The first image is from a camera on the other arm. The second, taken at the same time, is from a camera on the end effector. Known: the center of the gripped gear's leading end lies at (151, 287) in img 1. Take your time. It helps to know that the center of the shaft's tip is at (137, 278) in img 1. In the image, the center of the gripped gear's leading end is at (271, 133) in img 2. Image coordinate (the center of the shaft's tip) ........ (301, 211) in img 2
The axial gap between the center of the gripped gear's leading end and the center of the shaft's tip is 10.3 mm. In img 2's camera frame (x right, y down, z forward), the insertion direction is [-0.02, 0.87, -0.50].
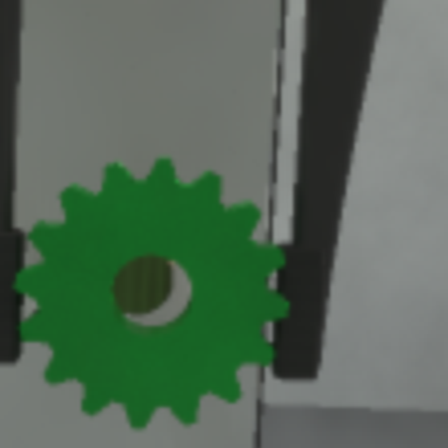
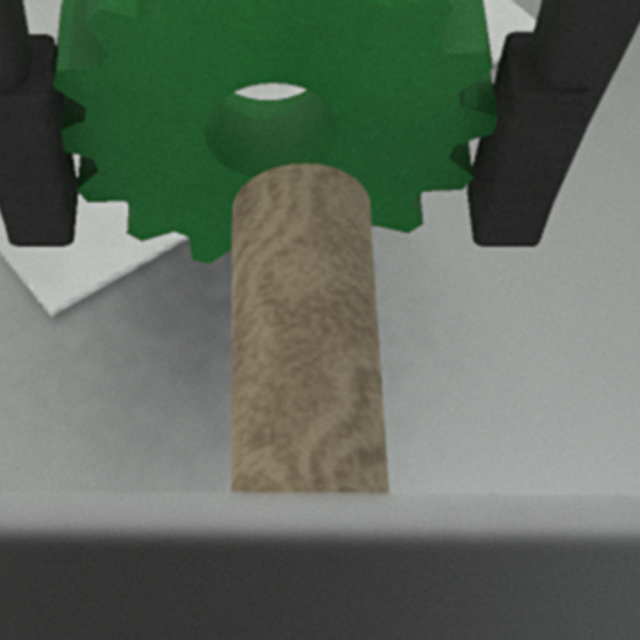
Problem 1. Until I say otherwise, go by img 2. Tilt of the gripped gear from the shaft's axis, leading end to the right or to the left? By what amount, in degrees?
0 degrees
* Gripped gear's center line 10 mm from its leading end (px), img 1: (151, 294)
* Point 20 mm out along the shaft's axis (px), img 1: (134, 293)
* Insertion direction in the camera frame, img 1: [0.06, -0.12, 0.99]
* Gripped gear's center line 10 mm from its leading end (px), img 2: (270, 63)
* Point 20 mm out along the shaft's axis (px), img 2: (296, 65)
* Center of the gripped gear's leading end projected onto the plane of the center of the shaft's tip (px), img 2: (272, 211)
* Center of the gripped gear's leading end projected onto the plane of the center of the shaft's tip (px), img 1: (152, 280)
